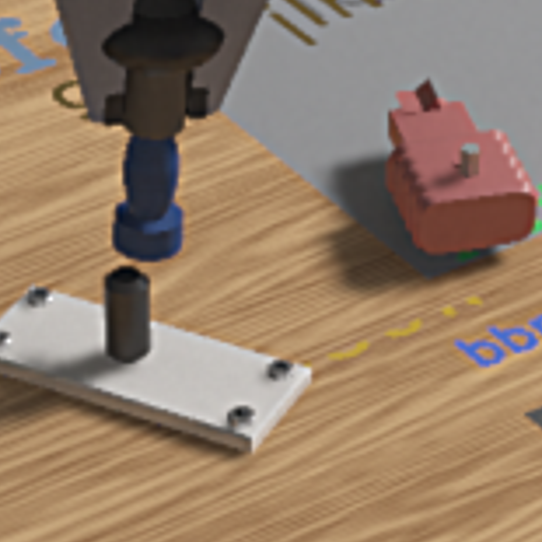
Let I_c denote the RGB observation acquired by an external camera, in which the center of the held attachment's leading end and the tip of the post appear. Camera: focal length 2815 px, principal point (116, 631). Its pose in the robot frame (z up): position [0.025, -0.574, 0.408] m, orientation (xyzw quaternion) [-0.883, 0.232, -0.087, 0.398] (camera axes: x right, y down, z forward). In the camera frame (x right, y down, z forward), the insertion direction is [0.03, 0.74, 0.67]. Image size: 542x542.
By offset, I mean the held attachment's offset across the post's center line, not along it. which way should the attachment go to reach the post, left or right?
left
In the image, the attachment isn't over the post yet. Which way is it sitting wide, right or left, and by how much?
Right, 5 mm
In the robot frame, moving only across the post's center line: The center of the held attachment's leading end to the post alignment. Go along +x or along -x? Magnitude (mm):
-x, 8 mm
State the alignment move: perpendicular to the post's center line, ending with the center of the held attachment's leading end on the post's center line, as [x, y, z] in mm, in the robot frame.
[-8.0, -3.9, 0.0]
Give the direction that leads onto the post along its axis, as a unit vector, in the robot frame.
[0.00, 0.00, -1.00]
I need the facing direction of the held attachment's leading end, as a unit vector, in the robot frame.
[-0.08, -0.01, -1.00]
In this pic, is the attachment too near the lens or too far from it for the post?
Too far
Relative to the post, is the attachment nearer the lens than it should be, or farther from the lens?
Farther
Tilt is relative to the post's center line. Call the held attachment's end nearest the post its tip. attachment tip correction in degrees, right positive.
4
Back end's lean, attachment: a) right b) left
a
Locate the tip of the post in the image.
(125, 274)
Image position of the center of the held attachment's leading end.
(147, 244)
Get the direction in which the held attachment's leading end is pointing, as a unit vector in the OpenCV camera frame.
[-0.04, 0.78, 0.63]
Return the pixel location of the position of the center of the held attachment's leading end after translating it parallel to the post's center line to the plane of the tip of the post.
(147, 256)
